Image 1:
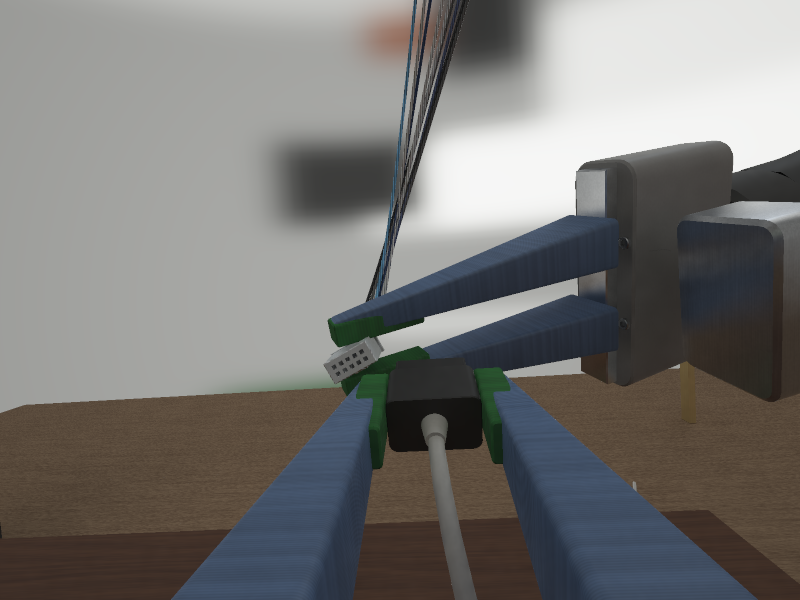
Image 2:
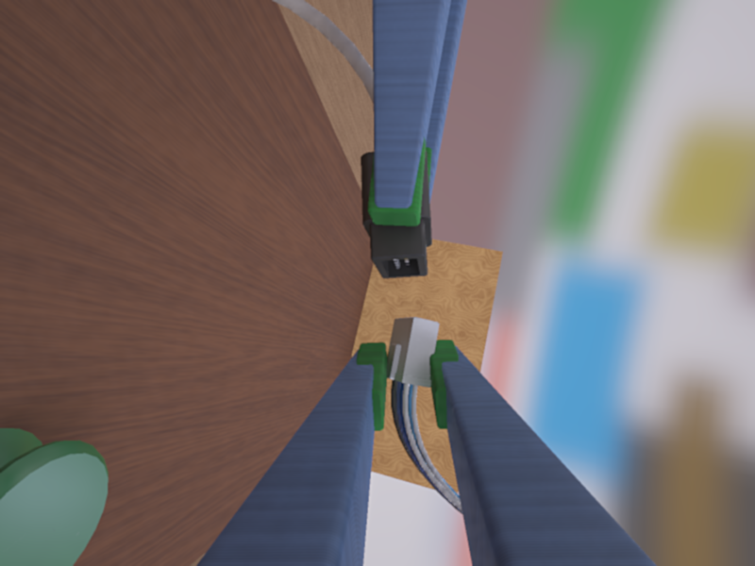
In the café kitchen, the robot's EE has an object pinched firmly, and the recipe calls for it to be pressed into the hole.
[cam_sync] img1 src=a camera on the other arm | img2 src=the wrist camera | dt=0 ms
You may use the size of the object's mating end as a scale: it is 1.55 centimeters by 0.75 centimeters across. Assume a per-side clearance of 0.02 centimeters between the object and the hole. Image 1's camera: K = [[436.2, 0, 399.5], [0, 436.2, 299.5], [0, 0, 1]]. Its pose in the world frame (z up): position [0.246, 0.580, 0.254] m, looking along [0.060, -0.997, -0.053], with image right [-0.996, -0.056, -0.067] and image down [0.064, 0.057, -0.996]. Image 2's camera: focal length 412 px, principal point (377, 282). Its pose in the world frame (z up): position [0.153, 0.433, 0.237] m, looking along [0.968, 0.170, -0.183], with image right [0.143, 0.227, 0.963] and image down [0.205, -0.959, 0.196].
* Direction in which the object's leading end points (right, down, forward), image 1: [-0.05, 0.09, -0.99]

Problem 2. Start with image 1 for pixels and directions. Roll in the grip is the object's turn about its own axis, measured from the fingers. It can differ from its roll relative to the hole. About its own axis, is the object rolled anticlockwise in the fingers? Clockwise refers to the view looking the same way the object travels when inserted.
No
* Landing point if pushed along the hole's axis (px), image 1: (345, 377)
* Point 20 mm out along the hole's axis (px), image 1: (429, 347)
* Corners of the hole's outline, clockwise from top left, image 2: (380, 260), (417, 258), (420, 275), (388, 277)
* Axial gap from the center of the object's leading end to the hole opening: 0.0091 m

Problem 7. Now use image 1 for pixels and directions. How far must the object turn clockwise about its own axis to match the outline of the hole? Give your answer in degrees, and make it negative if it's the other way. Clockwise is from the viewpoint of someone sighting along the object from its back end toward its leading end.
-26.0

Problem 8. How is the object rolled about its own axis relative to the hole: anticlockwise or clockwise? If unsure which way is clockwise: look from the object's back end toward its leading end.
Clockwise

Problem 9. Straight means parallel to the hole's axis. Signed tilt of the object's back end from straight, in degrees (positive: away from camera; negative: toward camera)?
+13.3°

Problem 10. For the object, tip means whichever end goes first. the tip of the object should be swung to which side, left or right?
right

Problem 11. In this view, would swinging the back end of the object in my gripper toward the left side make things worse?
No
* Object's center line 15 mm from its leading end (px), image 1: (357, 352)
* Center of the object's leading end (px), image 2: (415, 320)
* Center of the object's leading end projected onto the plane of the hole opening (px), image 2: (414, 288)
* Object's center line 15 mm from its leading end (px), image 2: (406, 372)

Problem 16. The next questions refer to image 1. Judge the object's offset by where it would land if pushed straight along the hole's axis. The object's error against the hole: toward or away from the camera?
Away

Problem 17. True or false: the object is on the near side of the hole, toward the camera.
False

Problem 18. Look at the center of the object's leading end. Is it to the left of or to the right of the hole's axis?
Left

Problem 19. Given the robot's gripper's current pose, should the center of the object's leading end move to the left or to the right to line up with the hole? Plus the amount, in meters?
Right, 0.0249 m
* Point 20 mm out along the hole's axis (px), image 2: (406, 356)
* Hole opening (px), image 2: (401, 268)
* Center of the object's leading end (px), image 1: (349, 362)
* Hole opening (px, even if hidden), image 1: (431, 376)
